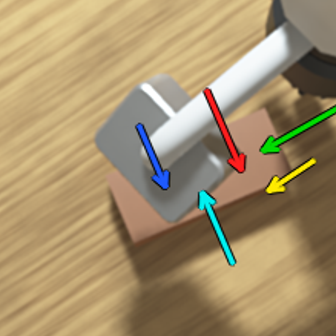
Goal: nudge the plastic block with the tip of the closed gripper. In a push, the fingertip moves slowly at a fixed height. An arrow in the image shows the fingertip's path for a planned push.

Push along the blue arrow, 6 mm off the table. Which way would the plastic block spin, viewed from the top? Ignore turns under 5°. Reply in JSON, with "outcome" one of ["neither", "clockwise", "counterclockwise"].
{"outcome": "counterclockwise"}
